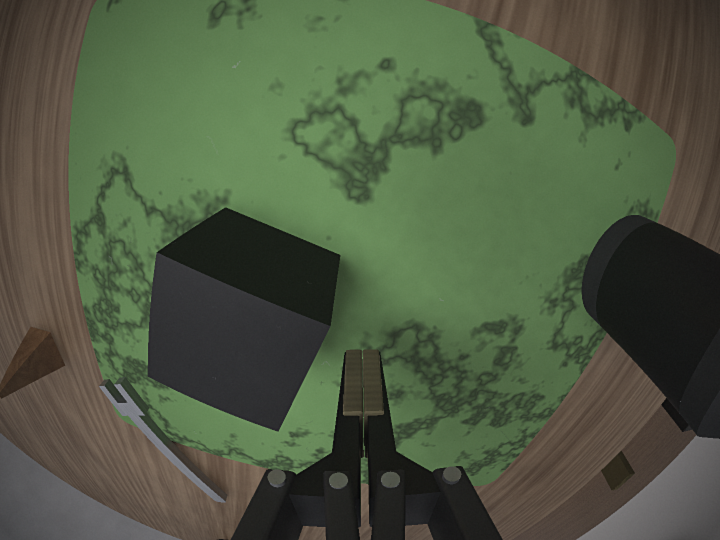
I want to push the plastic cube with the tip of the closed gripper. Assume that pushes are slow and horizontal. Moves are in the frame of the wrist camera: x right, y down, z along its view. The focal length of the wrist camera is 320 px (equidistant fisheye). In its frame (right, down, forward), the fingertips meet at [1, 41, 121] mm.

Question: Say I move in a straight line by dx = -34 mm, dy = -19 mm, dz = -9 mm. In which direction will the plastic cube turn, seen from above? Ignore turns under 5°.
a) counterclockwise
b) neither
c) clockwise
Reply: a

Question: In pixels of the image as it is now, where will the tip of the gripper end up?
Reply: [270, 329]

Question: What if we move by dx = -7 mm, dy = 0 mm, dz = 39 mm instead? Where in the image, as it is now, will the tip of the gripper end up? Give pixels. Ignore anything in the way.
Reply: [348, 350]
